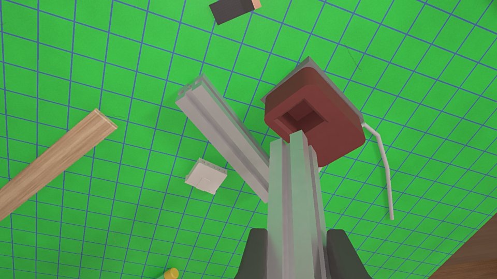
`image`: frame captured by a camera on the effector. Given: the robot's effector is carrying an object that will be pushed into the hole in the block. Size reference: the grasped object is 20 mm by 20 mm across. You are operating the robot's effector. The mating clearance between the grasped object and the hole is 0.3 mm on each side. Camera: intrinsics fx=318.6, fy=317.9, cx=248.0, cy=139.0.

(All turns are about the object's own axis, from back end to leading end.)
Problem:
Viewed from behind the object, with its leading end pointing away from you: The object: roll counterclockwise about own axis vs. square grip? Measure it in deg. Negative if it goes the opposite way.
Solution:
27.2
